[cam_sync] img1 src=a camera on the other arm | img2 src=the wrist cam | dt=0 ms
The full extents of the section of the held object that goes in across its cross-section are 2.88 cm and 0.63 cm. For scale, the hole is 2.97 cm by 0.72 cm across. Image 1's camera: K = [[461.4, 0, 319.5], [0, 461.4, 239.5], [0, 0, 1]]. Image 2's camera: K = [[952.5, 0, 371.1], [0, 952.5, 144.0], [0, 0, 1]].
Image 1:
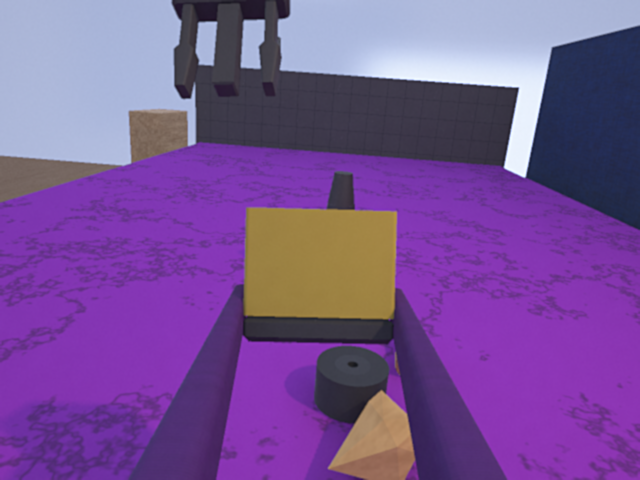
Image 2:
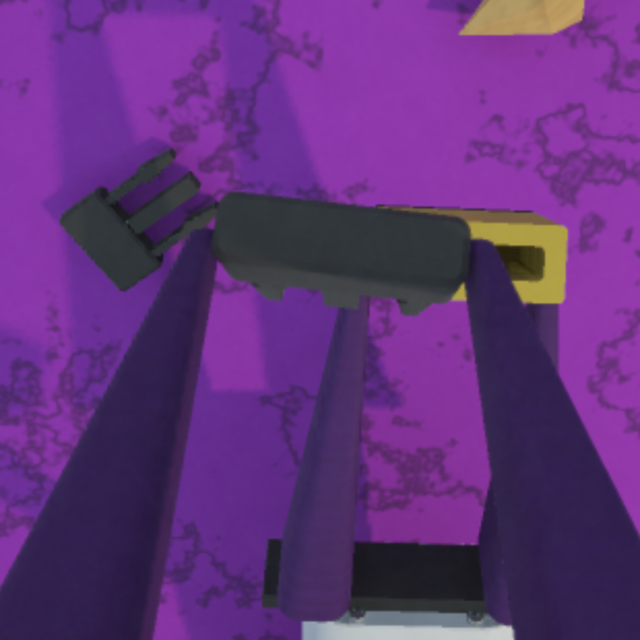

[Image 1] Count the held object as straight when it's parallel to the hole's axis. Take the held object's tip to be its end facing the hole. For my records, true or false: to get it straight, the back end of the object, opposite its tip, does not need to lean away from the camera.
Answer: True
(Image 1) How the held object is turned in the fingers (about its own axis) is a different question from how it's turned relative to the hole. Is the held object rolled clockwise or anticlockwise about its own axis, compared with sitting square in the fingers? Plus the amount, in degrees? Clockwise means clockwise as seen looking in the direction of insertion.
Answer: clockwise, 5 degrees
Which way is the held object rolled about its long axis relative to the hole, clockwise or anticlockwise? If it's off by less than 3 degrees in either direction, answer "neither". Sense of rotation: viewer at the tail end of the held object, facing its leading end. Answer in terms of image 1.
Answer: clockwise
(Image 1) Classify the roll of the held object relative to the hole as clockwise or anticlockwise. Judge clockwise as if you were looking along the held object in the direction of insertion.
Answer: clockwise
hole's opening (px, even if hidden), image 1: [321, 210]
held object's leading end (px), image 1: [225, 90]
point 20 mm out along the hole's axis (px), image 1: [323, 136]
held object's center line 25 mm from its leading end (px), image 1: [231, 15]
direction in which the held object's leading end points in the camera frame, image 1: [0.00, 0.95, -0.31]
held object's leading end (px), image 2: [343, 289]
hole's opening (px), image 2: [472, 261]
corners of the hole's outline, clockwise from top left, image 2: [399, 240], [545, 246], [543, 281], [398, 276]
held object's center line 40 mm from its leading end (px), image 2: [342, 242]
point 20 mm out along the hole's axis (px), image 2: [487, 277]
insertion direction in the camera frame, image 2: [-0.03, -0.02, 1.00]
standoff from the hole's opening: 31 mm
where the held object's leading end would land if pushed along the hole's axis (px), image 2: [343, 262]
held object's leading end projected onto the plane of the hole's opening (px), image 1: [222, 207]
